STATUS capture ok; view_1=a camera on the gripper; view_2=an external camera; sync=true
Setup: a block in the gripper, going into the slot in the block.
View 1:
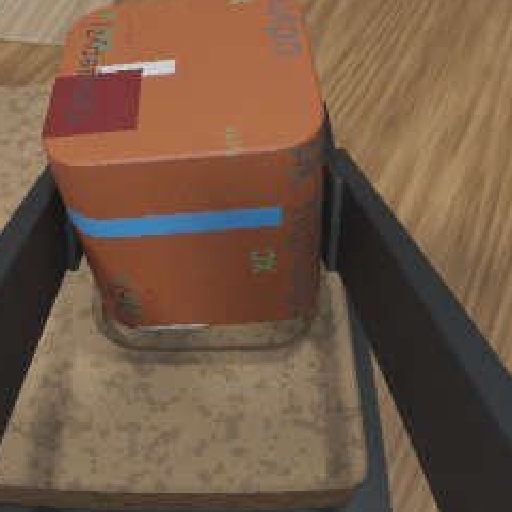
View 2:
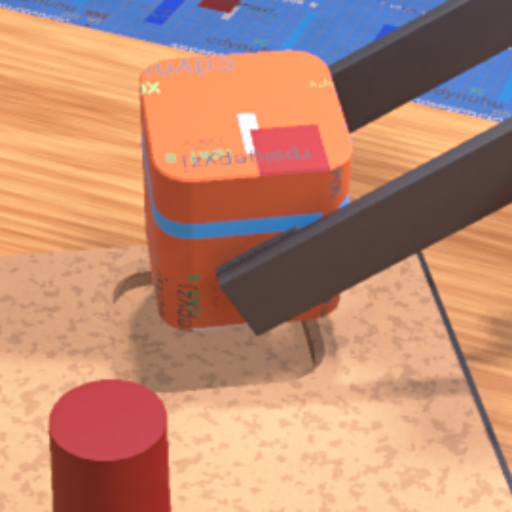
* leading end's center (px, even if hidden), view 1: (210, 239)
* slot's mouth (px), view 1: (204, 255)
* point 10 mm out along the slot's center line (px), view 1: (204, 225)
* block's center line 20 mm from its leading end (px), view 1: (198, 165)
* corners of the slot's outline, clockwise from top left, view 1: (113, 182), (293, 181), (312, 339), (97, 341)
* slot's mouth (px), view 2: (212, 317)
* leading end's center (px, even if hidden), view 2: (241, 262)
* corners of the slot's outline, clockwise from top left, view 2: (109, 266), (289, 253), (323, 372), (125, 390)
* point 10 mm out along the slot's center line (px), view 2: (212, 281)
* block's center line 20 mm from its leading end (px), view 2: (242, 192)
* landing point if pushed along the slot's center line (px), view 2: (239, 311)
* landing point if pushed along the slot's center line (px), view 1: (210, 280)
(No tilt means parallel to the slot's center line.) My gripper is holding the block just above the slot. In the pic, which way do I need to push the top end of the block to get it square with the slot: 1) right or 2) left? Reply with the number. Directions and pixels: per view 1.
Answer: 1
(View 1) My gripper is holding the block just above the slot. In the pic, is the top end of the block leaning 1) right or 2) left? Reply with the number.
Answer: 2
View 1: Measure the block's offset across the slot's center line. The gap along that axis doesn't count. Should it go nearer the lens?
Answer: No
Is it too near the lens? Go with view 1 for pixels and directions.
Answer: Yes
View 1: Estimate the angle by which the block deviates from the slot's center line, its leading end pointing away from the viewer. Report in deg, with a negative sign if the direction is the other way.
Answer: -1
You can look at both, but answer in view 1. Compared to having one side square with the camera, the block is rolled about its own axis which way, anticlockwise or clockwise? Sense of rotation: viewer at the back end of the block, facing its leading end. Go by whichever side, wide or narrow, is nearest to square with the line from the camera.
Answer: clockwise
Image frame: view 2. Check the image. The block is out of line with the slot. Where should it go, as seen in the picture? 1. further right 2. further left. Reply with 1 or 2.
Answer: 2
